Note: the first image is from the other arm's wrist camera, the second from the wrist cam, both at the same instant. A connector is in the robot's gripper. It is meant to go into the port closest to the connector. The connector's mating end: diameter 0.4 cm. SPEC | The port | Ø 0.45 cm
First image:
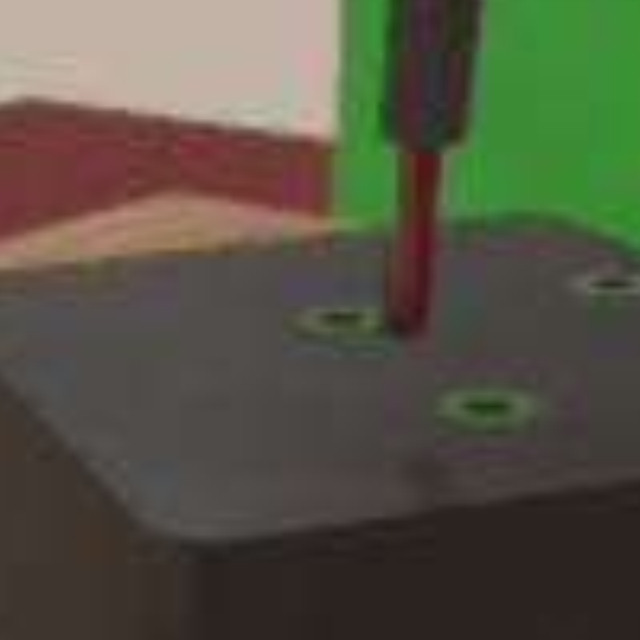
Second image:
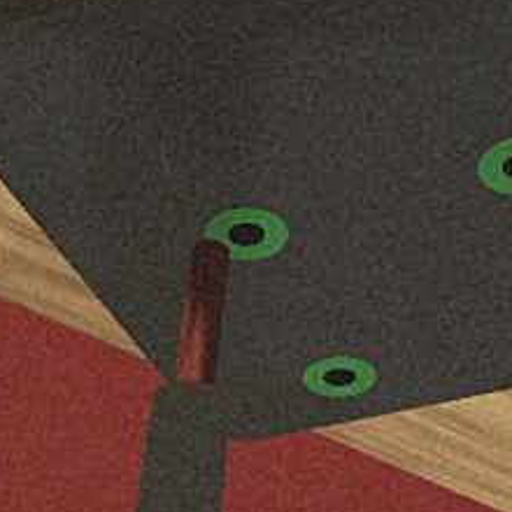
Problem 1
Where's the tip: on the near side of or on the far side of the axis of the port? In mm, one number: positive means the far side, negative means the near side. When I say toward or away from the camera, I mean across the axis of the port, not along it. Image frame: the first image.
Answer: -4.7
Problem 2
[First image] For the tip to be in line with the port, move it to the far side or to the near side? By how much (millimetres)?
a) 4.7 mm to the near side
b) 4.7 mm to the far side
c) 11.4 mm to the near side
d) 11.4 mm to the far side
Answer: b
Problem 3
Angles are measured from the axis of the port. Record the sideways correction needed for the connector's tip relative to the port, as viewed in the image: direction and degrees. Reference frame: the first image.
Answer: Right, 2°
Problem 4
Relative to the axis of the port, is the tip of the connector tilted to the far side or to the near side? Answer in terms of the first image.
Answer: Far side
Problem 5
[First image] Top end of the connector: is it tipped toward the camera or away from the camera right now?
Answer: toward
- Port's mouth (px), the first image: [488, 407]
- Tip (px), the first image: [402, 334]
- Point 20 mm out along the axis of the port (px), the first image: [505, 191]
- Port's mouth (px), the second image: [246, 234]
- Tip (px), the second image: [212, 246]
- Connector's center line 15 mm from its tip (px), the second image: [195, 373]
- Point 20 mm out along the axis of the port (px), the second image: [247, 389]
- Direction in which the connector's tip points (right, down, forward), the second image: [0.09, -0.69, 0.72]
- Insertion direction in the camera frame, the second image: [0.00, -0.67, 0.74]
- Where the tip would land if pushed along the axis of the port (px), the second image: [213, 186]
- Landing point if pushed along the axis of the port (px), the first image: [397, 420]
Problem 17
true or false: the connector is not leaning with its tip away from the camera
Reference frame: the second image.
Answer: true
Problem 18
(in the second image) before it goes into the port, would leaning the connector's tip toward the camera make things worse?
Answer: yes
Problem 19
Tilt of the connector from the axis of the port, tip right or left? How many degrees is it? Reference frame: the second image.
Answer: Right, 5°
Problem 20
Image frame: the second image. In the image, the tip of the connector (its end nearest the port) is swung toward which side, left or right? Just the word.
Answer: right
